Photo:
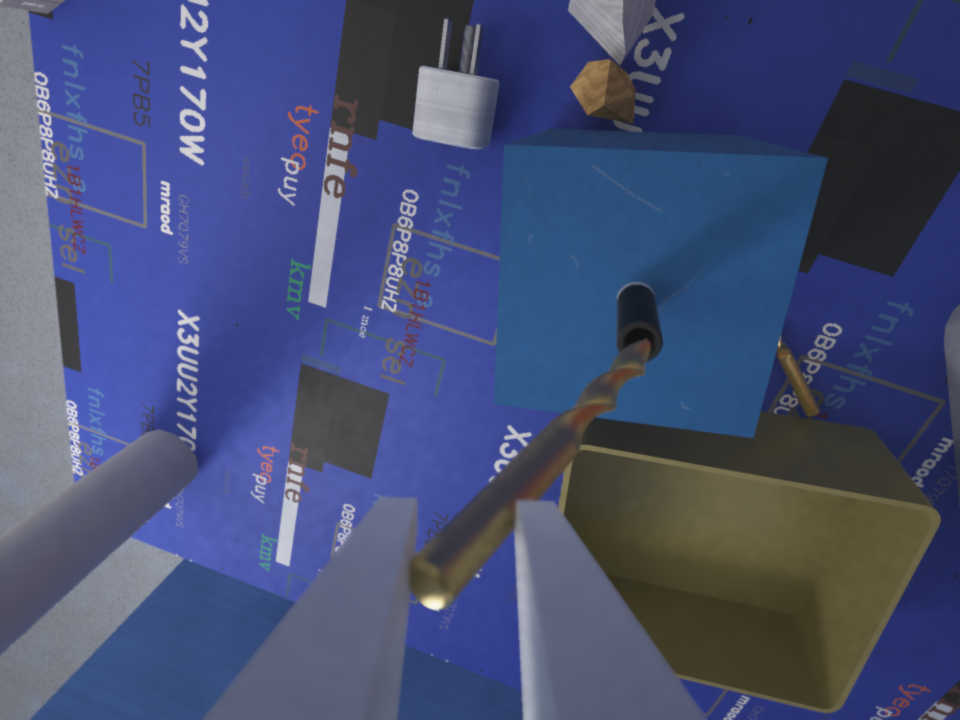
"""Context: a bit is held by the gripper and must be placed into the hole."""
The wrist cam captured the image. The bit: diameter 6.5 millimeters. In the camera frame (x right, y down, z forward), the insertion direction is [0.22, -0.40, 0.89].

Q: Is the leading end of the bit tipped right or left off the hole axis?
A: right

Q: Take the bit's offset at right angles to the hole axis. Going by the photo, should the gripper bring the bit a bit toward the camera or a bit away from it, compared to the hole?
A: A bit away from the camera, 1.2 mm.

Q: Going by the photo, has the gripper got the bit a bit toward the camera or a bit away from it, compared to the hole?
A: A bit toward the camera, 1.2 mm.

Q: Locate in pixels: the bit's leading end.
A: (642,352)

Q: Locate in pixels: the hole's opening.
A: (639,343)

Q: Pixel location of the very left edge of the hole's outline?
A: (622,344)

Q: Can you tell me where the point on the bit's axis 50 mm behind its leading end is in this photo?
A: (529,475)

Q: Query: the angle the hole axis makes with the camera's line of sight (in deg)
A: 22°

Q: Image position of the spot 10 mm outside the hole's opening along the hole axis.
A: (641,361)

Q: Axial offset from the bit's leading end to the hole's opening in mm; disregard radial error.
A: 8.3 mm

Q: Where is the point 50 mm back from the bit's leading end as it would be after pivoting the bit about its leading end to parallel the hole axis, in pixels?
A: (656,503)
